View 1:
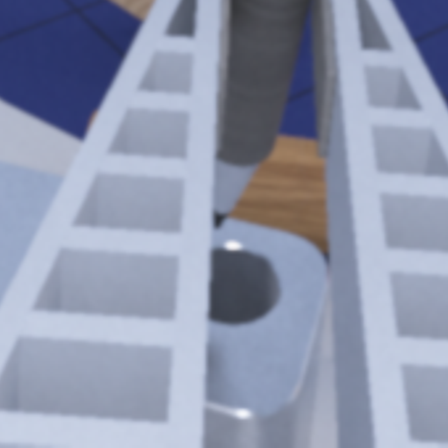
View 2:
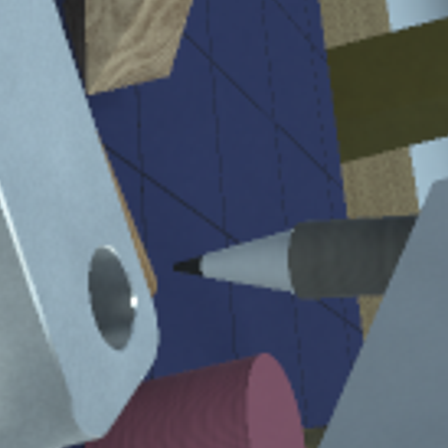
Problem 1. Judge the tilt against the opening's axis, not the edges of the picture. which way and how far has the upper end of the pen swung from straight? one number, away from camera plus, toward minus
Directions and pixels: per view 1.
-9°
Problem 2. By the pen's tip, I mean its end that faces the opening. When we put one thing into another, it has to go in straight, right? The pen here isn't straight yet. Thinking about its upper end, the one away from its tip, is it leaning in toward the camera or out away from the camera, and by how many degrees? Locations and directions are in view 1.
In toward the camera, 9 degrees.
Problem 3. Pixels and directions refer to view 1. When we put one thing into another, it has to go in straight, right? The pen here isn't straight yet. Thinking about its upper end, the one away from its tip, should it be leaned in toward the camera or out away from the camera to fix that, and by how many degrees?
Out away from the camera, 9 degrees.
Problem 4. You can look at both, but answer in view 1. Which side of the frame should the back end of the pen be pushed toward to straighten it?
Left
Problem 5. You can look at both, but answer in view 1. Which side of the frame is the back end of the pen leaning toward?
Right
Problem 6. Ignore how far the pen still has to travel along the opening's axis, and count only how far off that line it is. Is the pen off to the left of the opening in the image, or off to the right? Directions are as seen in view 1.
It's off to the left.
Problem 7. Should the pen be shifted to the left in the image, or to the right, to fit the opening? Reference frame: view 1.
It should be shifted to the right.
